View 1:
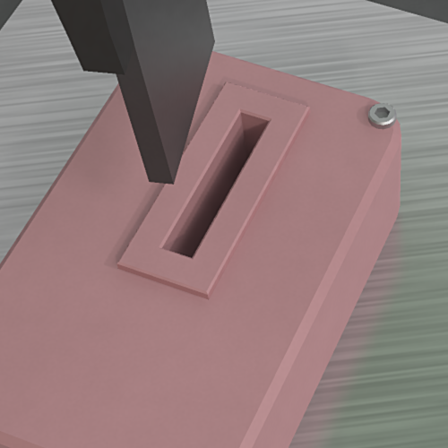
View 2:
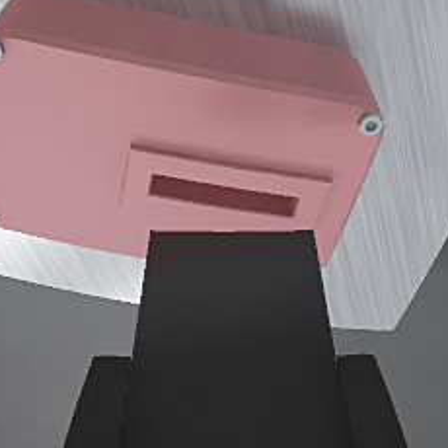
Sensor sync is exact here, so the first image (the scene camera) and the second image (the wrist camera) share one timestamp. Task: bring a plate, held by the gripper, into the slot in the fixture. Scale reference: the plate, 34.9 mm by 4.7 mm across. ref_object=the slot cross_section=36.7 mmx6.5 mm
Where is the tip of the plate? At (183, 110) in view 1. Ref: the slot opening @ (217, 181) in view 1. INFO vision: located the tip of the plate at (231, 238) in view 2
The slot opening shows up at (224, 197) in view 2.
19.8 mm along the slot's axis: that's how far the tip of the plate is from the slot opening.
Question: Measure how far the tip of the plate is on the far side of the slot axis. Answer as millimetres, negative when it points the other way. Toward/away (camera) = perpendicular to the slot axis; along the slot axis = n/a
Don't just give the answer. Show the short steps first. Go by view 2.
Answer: View 2: tip at (231, 238), slot at (224, 197)
View 1: tip at (183, 110), slot at (217, 181)
Let g be the gap along the axis, d the offset away from view 2's camera, and s the offset to the right in view 2
s ≈ 1.3 mm
In view 2 it looks 9.1 mm out along the axis: 0.64 g + 0.77 d - 0.01 s = 9.1
In view 1 it looks 14.2 mm out along the axis: 0.61 g - 0.25 d + 0.75 s = 14.2
Solving: g = 19.8 mm, d = -4.6 mm
Answer: -4.6
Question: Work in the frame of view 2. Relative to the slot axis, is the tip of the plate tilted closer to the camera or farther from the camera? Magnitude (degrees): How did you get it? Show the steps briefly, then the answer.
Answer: If it were straight, the plate would be seen about 44° from end-on
It's seen about 41° from end-on
Its tail end leans 44 - 41 = 3° closer to the camera, so its tip points farther from the camera
Answer: farther, 3°
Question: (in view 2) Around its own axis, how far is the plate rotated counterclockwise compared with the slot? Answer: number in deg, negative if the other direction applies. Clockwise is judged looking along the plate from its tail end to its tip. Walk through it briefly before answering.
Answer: Across its tip, its midline runs from (150, 237) to (312, 237)
Matched to the slot, that would run from (151, 224) to (309, 250)
So it's rolled about 13° counterclockwise
Answer: 13
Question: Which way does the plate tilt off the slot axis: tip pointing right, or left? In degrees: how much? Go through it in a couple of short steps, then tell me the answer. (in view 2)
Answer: Tip at (231, 238)
50 mm back along its center line: (234, 435)
If it were straight, that would be at (239, 441)
The difference has a component of 4.0 px left
At about 6.35 px/mm, that's 4.0 / 6.35 = 0.6 mm
Its tail end leans asin(0.6 / 50) = 1° that way, so its tip points right
Answer: right, 1°
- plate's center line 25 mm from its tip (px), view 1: (160, 18)
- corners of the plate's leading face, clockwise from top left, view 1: (192, 40), (215, 42), (173, 185), (149, 182)
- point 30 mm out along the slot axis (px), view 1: (200, 81)
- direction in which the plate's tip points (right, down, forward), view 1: [0.05, 0.55, 0.84]
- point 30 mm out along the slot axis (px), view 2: (226, 287)
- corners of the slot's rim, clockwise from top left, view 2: (152, 174), (300, 198), (293, 217), (148, 194)
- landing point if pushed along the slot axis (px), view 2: (230, 182)
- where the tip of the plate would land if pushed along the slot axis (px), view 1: (195, 173)
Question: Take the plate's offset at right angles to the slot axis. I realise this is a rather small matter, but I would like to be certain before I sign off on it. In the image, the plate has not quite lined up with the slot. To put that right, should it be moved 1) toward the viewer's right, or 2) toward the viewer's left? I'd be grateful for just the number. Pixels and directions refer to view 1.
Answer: 1
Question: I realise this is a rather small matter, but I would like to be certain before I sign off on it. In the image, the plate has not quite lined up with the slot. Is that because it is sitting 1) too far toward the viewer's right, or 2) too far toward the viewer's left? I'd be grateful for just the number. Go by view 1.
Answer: 2
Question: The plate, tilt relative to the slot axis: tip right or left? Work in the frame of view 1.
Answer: right
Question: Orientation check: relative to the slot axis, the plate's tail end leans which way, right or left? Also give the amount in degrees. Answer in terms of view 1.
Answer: left, 2°
